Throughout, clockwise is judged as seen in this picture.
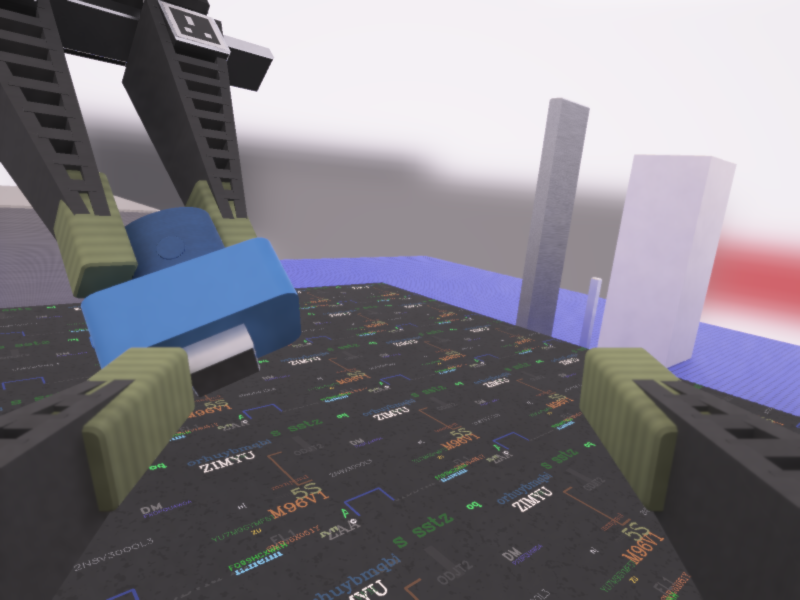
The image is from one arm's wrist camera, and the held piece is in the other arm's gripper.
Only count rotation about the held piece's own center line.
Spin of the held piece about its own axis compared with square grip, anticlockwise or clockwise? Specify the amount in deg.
29 deg anticlockwise
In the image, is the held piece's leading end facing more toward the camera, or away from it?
Toward
